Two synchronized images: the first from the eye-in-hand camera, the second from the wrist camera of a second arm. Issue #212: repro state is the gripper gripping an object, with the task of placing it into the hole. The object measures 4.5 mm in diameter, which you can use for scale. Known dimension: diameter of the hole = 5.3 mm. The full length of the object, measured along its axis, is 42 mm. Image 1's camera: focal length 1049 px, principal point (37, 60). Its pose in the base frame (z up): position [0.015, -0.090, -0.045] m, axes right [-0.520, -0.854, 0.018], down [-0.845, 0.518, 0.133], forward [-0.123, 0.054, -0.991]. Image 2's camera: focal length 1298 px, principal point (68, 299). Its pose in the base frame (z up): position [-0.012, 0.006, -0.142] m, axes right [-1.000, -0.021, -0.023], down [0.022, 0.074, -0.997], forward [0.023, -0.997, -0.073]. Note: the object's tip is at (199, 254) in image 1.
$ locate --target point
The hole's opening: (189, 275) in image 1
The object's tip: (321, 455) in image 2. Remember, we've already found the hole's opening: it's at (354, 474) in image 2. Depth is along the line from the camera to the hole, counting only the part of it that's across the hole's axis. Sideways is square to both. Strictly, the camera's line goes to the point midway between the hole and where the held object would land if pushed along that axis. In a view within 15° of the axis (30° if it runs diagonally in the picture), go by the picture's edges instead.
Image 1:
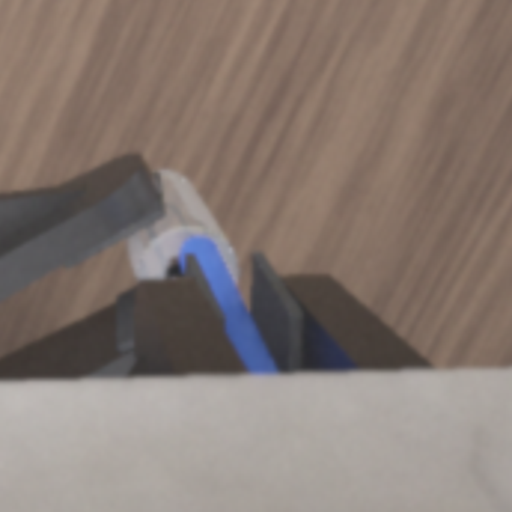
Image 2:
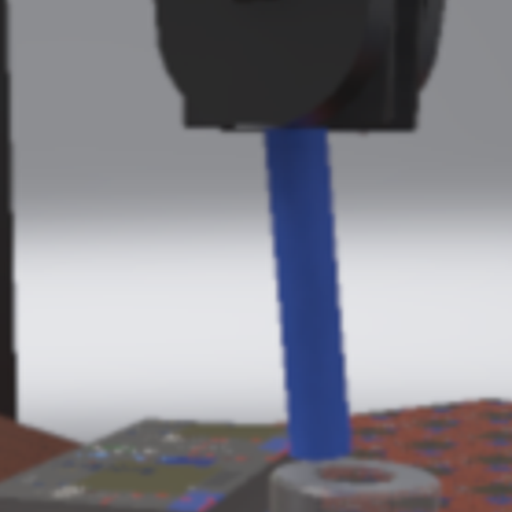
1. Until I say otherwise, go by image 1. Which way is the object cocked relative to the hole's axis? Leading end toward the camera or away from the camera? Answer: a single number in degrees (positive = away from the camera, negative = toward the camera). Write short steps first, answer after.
Leading end at (199, 254)
20 mm back along its center line: (221, 310)
If it were straight, that would be at (235, 325)
The difference has a component of 18.8 px toward the camera
At about 9.87 px/mm, that's 18.8 / 9.87 = 1.9 mm
Its rear end leans asin(1.9 / 20) = 5° that way, so its leading end points away from the camera
Answer: 5

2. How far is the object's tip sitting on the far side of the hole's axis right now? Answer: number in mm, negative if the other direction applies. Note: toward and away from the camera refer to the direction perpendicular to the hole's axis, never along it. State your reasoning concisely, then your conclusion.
Image 1: leading end at (199, 254), hole at (189, 275)
Image 2: leading end at (321, 455), hole at (354, 474)
Let g be the gap along the axis, d the offset away from image 1's camera, and s the offset to the right in image 1
s ≈ 2.1 mm
In image 1 it looks -1.7 mm out along the axis: 0.38 g + 0.92 d - 0.02 s = -1.7
In image 2 it looks 1.3 mm out along the axis: 0.98 g + 0.02 d + 0.21 s = 1.3
Solving: g = 0.9 mm, d = -2.2 mm
Answer: -2.2

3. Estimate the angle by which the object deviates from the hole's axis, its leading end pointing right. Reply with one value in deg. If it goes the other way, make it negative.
2

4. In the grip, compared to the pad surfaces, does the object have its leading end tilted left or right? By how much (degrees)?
Right, 4°
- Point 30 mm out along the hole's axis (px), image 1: (246, 398)
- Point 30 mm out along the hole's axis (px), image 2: (361, 50)
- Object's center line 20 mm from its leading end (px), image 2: (299, 182)
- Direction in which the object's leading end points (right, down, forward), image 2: [0.10, 0.99, 0.10]
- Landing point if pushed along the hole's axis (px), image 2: (321, 467)
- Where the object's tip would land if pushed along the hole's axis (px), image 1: (197, 251)

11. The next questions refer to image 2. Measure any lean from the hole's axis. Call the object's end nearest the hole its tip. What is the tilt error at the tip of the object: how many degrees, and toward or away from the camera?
2° away from the camera

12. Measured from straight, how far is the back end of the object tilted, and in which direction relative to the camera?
2°, toward the camera
